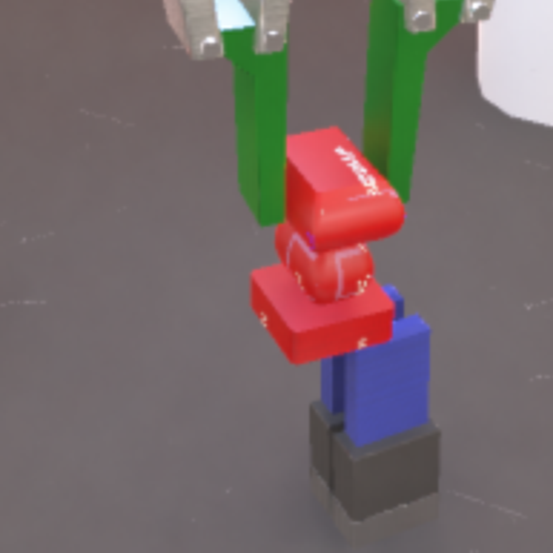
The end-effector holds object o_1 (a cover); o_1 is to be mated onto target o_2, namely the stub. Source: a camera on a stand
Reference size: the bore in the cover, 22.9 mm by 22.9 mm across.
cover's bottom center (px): (320, 322)
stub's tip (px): (374, 313)
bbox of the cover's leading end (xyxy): [248, 280, 394, 367]
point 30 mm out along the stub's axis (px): (375, 223)
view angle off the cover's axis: 53°
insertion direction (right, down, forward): [0.01, 0.80, 0.60]
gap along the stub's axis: 1 mm
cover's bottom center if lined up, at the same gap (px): (374, 310)
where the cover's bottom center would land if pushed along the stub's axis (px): (320, 325)

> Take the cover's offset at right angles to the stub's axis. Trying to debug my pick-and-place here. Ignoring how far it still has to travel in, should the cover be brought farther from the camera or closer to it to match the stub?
Farther

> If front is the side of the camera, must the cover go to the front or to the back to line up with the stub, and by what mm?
To the back, 5 mm.

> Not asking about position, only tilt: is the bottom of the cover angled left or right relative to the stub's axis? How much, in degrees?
3° left

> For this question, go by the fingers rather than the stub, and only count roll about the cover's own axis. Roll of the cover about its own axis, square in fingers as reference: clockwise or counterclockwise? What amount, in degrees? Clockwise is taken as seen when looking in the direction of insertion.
5° counterclockwise

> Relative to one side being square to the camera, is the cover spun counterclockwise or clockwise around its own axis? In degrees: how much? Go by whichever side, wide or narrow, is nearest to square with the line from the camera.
26° counterclockwise
